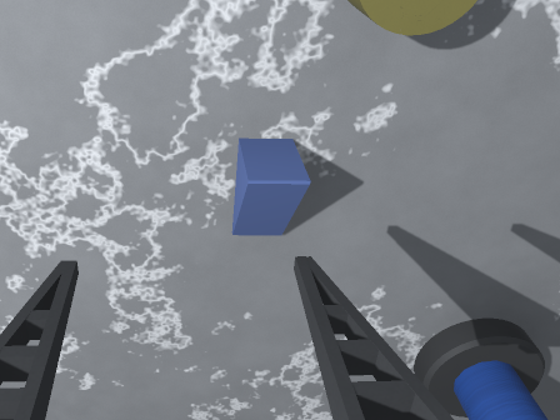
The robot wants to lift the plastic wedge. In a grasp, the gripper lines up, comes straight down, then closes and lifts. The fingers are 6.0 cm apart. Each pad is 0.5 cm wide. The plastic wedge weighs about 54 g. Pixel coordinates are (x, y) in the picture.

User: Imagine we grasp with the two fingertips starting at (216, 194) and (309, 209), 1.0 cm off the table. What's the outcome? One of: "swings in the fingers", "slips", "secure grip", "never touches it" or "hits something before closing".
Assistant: secure grip
